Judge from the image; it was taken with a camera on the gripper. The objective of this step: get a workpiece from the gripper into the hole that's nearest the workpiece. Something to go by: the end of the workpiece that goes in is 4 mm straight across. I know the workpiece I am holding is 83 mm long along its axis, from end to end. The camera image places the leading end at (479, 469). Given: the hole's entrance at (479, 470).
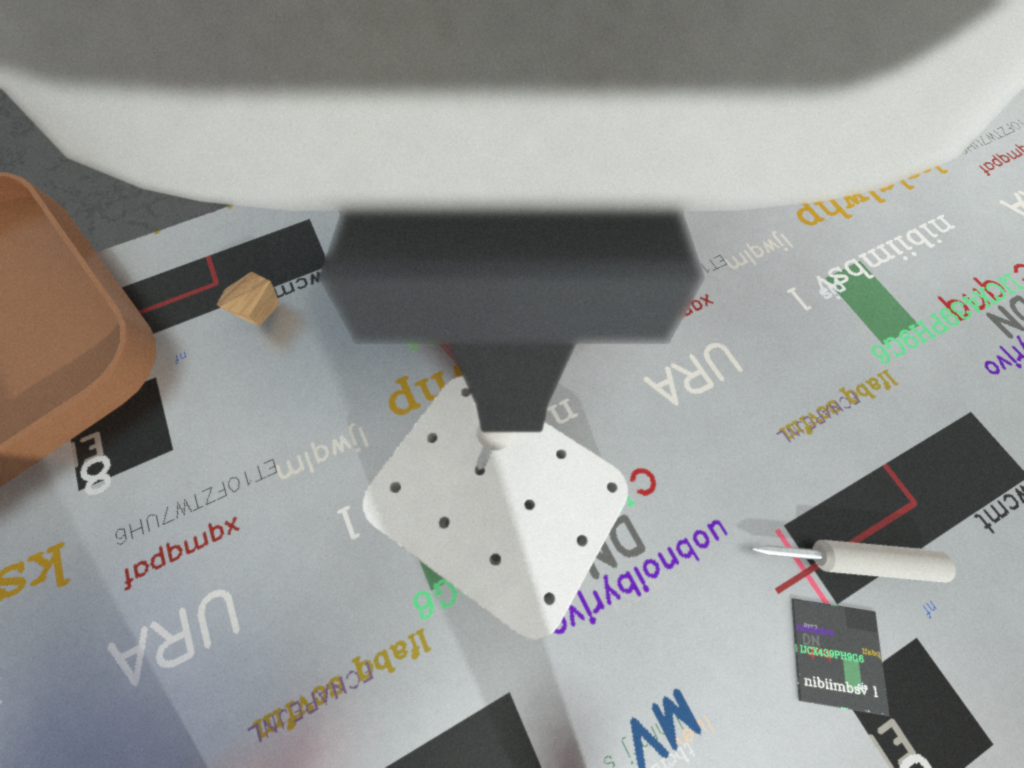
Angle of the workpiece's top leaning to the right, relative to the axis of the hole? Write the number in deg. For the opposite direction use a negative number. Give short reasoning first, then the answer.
Leading end at (479, 469)
30 mm back along its center line: (493, 435)
If it were straight, that would be at (473, 457)
The difference has a component of 19.2 px to the right
At about 2.9 px/mm, that's 19.2 / 2.9 = 6.6 mm
Its top leans asin(6.6 / 30) = 13° that way, so its leading end points to the left
=> 13
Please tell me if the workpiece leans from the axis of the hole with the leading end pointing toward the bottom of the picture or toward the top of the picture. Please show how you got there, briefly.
Leading end at (479, 469)
30 mm back along its center line: (493, 435)
If it were straight, that would be at (473, 457)
The difference has a component of 23.3 px toward the top of the picture
At about 2.88 px/mm, that's 23.3 / 2.88 = 8.1 mm
Its top leans asin(8.1 / 30) = 16° that way, so its leading end points toward the bottom of the picture
=> Down
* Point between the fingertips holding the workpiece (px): (512, 386)
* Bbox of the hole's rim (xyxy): [474, 464, 484, 475]
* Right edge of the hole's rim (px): (484, 470)
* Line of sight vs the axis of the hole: 8 deg
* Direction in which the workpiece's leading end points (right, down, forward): [-0.24, 0.56, 0.79]
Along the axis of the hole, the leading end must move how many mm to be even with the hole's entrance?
Unclear when looking along the axis: roughly 0 to 18 mm. A look from the side would settle it.
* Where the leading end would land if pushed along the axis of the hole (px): (479, 470)
